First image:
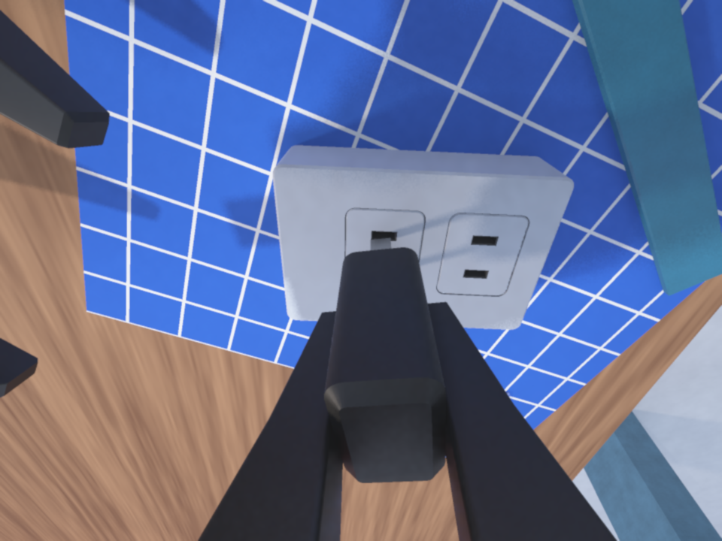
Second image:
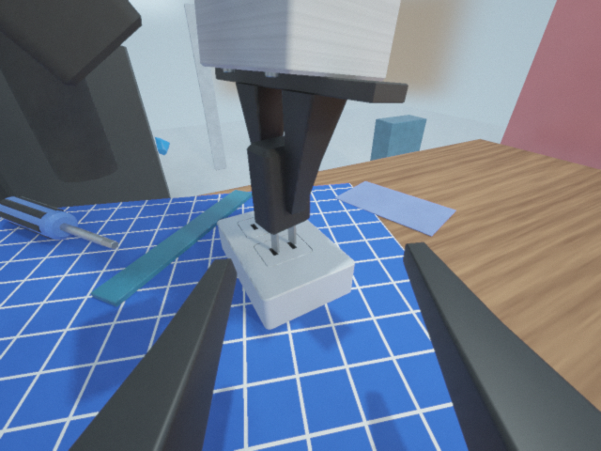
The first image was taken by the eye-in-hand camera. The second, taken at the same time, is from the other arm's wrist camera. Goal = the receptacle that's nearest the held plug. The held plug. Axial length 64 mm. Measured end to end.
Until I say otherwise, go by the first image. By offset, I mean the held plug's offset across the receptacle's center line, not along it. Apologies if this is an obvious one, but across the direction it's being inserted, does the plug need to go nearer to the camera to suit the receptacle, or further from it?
nearer
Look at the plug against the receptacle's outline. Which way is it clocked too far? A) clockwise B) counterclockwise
B
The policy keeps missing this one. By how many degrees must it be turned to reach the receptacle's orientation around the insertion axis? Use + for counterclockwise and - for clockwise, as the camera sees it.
-9°
